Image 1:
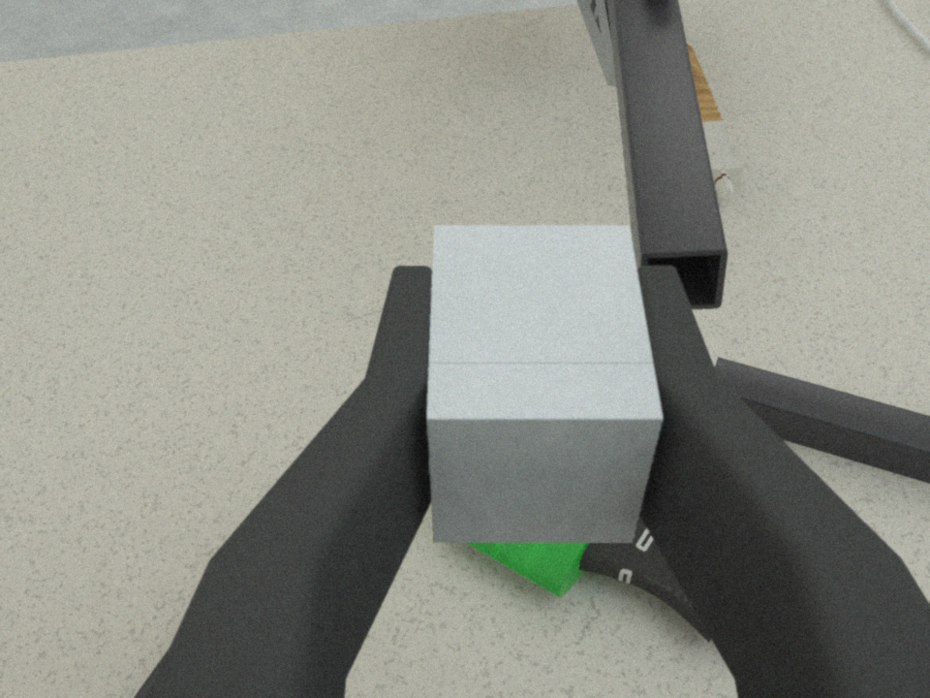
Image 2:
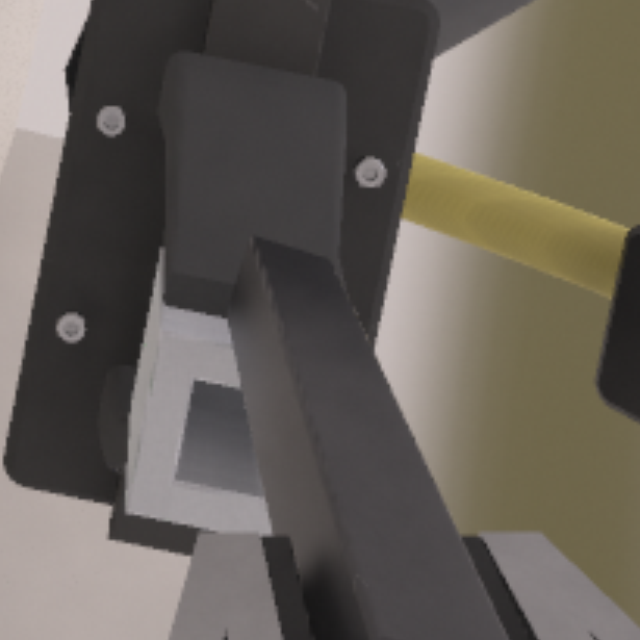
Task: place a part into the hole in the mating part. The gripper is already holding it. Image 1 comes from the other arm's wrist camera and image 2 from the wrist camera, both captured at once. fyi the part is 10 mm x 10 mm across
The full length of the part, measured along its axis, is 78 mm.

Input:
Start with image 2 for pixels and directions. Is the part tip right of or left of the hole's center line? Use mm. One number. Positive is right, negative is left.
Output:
7.4

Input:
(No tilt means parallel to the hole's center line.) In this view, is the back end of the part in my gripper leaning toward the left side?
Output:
No

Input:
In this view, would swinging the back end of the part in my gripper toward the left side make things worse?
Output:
No

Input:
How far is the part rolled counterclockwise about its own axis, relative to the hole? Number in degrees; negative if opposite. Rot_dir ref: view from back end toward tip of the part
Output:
-6

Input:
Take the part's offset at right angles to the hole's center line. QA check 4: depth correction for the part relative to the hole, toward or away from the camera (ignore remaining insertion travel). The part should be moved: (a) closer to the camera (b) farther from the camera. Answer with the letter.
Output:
b

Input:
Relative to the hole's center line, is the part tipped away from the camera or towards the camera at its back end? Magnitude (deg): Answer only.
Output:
towards, 2 degrees

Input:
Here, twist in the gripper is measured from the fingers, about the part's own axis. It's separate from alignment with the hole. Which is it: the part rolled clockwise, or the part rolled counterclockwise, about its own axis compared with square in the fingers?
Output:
clockwise
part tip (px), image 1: [682, 281]
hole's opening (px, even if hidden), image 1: [526, 293]
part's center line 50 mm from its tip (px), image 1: [648, 51]
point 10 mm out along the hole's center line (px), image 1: [523, 238]
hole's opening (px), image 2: [235, 442]
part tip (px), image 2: [279, 289]
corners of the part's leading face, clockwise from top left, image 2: [250, 234], [334, 260], [308, 344], [224, 318]
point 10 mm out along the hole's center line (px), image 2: [239, 486]
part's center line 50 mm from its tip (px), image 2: [351, 504]
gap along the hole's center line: 0.5 mm
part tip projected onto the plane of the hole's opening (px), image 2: [279, 287]
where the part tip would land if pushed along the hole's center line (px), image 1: [682, 284]

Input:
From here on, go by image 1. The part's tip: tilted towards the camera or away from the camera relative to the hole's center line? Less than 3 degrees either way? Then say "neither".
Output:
neither
